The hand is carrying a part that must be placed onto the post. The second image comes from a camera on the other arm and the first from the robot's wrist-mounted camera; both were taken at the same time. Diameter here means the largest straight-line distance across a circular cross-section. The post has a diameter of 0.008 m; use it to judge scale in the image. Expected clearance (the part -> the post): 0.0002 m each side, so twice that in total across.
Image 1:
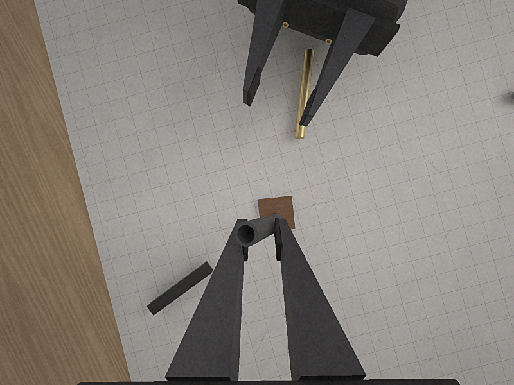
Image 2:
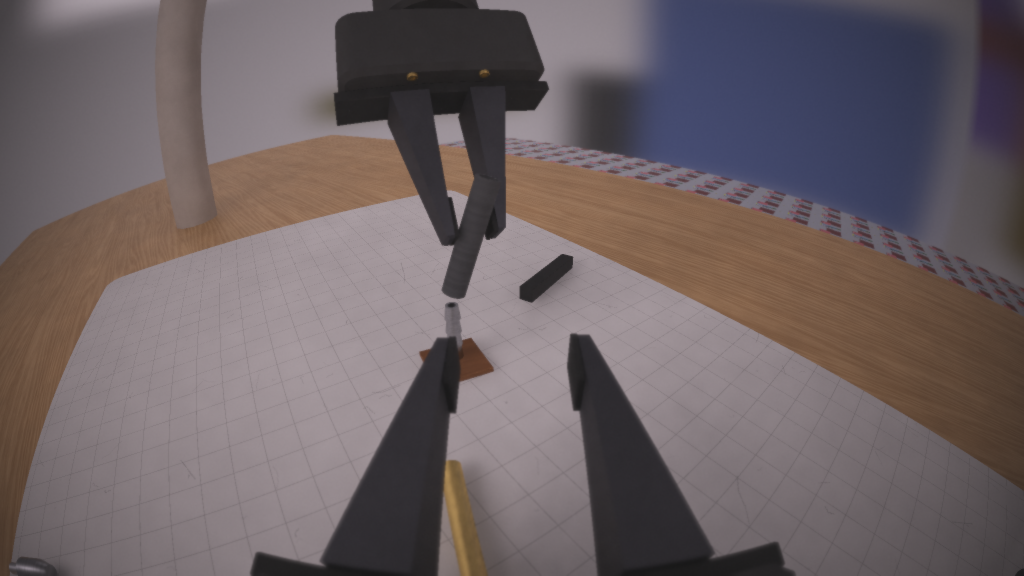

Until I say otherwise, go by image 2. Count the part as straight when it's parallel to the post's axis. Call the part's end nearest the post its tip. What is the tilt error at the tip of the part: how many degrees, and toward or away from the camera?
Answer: 3° toward the camera

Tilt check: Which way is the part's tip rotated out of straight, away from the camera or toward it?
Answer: The tip is rotated 3° toward the camera.

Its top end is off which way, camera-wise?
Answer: Away from the camera.

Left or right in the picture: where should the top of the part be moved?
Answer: Left

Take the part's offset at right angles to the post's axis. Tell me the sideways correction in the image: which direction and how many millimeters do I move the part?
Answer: Left, 1.2 mm

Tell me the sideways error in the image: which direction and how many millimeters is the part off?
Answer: Right, 1.2 mm
